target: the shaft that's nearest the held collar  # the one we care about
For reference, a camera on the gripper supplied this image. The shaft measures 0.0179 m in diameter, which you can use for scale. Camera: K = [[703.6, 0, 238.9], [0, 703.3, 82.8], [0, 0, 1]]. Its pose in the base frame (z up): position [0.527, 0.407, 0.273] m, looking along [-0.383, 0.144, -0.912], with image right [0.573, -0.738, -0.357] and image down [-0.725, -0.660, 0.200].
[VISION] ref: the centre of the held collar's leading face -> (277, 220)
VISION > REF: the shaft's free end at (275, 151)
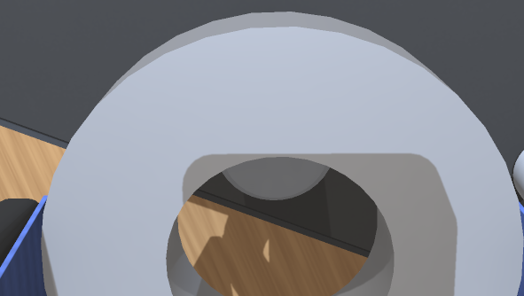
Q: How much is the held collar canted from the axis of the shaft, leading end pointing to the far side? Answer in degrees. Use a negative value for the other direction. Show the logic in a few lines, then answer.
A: Leading end at (277, 220)
10 mm back along its center line: (279, 254)
If it were straight, that would be at (281, 263)
The difference has a component of 9.0 px to the near side
At about 6.53 px/mm, that's 9.0 / 6.53 = 1.4 mm
Its tail end leans asin(1.4 / 10) = 8° that way, so its leading end points to the far side
Final answer: +8

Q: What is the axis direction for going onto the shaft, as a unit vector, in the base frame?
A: [-0.09, 0.38, -0.92]

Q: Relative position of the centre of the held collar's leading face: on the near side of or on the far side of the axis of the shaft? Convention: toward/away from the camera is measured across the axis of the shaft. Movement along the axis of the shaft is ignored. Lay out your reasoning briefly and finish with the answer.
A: Leading end at (277, 220), shaft at (275, 151)
Gap along the axis ≈ 7.5 mm
Pushed straight on, it lands at (274, 193)
Its miss has a component of 41.8 px to the far side
Scale that way ≈ 5.89 px/mm
Offset = 41.8 / 5.89 = 7.1 mm
Final answer: Far side

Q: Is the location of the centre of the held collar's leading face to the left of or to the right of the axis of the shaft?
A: Left

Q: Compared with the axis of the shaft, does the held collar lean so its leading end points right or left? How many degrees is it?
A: Right, 1°

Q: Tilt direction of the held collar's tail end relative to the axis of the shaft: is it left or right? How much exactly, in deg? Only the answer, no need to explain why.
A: Left, 1°

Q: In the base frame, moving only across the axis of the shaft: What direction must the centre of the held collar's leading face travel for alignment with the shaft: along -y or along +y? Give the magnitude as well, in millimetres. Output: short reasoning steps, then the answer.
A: Move right ≈ 0.7 mm, along [0.65, -0.68, -0.34]
Move to the far side ≈ -7.1 mm, along [-0.75, -0.63, -0.18]
y: 0.7 × -0.68 + -7.1 × -0.63 = 4.0 mm
Final answer: +y, 4.0 mm
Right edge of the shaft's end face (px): (328, 146)
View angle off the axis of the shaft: 27°
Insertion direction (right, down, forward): [0.00, -0.37, 0.93]
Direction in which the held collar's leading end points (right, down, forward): [0.03, -0.24, 0.97]
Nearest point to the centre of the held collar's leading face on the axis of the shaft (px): (278, 176)
